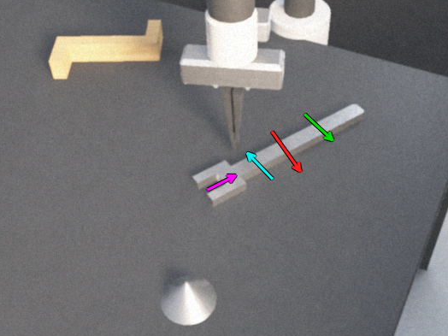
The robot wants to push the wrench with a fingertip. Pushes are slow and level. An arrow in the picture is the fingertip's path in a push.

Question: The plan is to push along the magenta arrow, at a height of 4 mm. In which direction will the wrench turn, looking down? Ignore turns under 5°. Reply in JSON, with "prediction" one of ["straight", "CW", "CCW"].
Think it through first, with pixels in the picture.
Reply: The push goes from (208, 189) to (235, 175).
In the picture, it goes mostly right.
The center of mass is at (278, 152).
The push's line passes through the center of mass.
Pushing right, through the center of mass, slides it with almost no turn.
Answer: {"prediction": "straight"}
